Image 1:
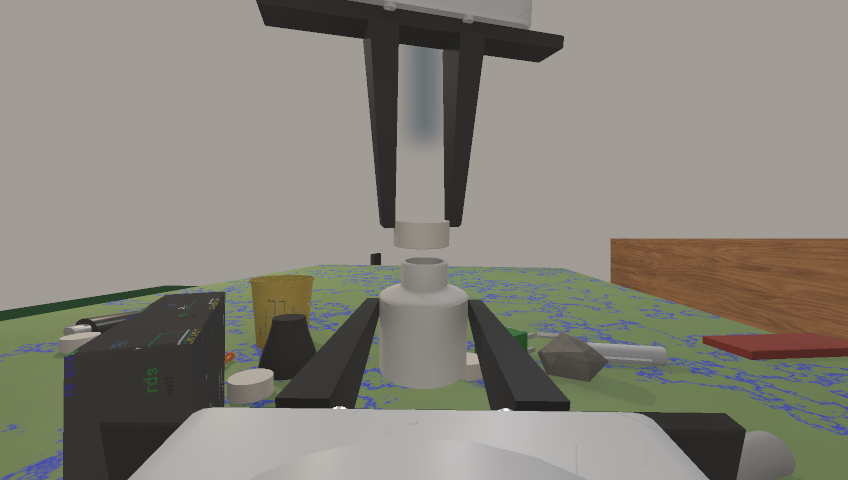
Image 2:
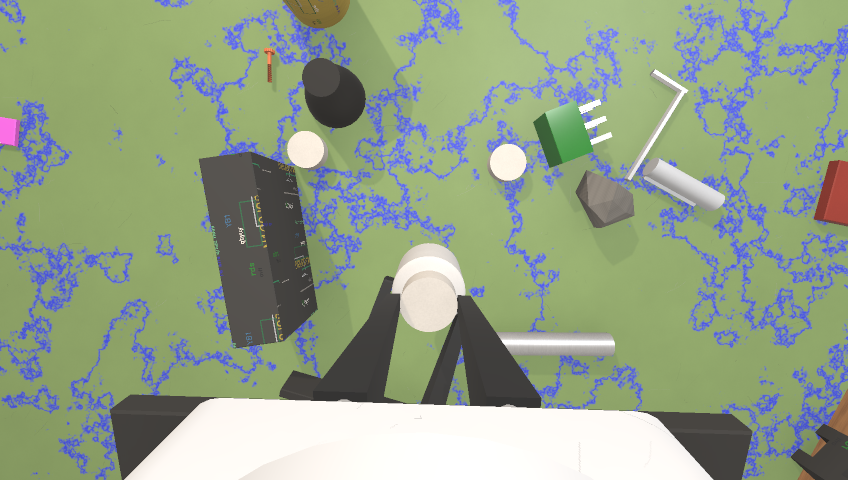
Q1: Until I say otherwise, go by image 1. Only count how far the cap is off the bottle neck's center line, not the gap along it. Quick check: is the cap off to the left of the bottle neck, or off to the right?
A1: It's off to the left.
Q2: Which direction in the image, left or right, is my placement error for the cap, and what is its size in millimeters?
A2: Left, 1 mm
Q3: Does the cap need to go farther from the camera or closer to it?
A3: Closer to the camera, by 6 mm.
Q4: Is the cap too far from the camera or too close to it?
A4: Too far from the camera, by 6 mm.
